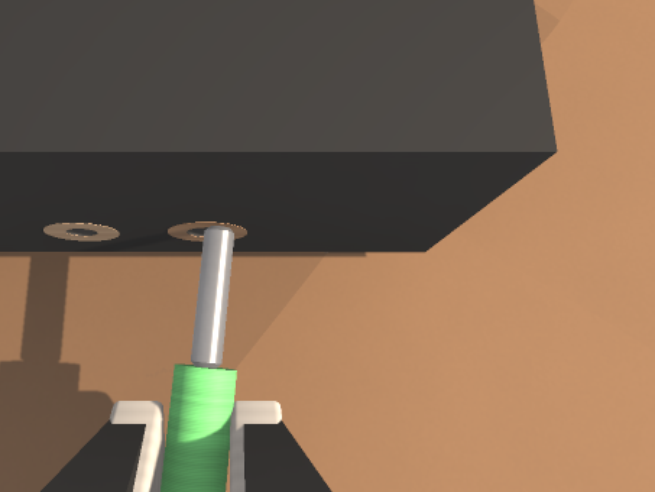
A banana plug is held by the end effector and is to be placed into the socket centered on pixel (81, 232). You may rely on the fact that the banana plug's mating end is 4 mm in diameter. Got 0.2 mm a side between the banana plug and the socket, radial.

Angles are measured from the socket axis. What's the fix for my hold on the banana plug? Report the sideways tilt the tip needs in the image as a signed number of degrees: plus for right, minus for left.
-5°
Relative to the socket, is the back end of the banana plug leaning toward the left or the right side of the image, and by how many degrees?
Toward the left side, 5 degrees
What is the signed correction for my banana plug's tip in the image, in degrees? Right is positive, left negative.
-5°
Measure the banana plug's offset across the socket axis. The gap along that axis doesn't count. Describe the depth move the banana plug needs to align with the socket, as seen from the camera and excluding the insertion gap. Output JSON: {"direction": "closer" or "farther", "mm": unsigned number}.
{"direction": "farther", "mm": 6.4}
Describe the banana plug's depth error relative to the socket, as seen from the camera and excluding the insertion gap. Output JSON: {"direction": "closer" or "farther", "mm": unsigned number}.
{"direction": "closer", "mm": 6.4}
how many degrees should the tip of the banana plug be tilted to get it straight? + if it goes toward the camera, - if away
-5°
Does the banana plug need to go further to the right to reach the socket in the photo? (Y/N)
N
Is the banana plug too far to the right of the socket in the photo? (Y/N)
Y
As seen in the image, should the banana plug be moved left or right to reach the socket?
Left
